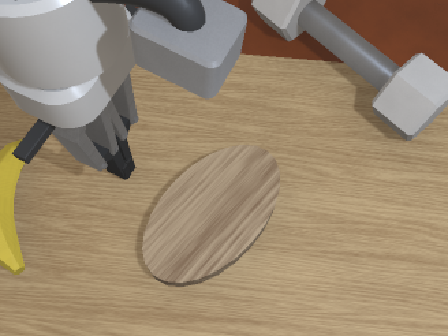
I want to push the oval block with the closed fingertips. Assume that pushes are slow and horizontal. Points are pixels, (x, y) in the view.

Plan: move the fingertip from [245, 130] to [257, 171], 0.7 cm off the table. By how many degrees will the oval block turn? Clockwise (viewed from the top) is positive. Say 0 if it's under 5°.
17
